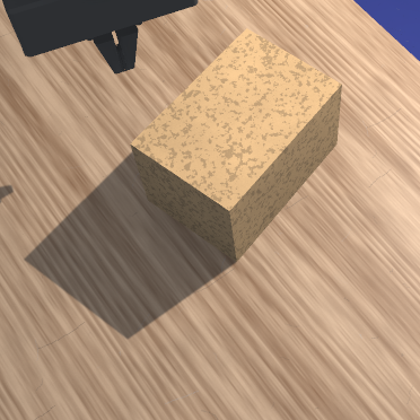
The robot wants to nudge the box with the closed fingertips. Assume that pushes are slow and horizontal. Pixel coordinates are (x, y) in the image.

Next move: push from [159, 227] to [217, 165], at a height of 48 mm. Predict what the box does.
It slides along with almost no turn.
